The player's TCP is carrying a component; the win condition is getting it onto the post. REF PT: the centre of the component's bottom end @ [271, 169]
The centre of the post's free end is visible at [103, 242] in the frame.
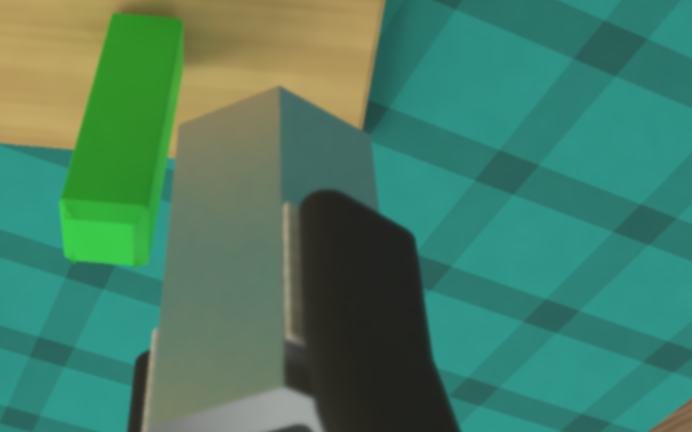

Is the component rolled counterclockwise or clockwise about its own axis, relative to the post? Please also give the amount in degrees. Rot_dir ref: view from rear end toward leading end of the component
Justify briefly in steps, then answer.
Across its leading end, its midline runs from [183, 202] to [364, 135]
Matched to the post, that would run from [170, 164] to [370, 175]
So it's rolled about 30° counterclockwise
So: 30° counterclockwise
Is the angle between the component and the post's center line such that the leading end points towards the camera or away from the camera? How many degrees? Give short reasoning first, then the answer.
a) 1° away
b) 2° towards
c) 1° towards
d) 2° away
Leading end at [271, 169]
30 mm back along its center line: [271, 350]
If it were straight, that would be at [257, 354]
The difference has a component of 5.0 px towards the camera
At about 5.61 px/mm, that's 5.0 / 5.61 = 0.9 mm
Its rear end leans asin(0.9 / 30) = 2° that way, so its leading end points away from the camera
So: d
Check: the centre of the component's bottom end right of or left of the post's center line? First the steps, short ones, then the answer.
Leading end at [271, 169], post at [103, 242]
Gap along the axis ≈ 1.6 mm
Pushed straight on, it lands at [271, 161]
Its miss has a component of 153.8 px right
Scale that way ≈ 7.25 px/mm
Offset = 153.8 / 7.25 = 21.2 mm
So: right
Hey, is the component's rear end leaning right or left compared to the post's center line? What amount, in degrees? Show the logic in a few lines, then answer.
Leading end at [271, 169]
30 mm back along its center line: [271, 350]
If it were straight, that would be at [257, 354]
The difference has a component of 12.7 px right
At about 9.04 px/mm, that's 12.7 / 9.04 = 1.4 mm
Its rear end leans asin(1.4 / 30) = 3° that way, so its leading end points left
So: 3° right
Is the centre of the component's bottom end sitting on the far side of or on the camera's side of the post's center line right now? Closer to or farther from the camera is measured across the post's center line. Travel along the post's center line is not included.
camera's side
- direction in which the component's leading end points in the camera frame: [0.00, -0.69, 0.73]
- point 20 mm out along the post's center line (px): [77, 354]
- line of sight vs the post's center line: 48°
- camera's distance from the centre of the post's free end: 15.0 cm
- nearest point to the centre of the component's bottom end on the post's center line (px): [101, 250]
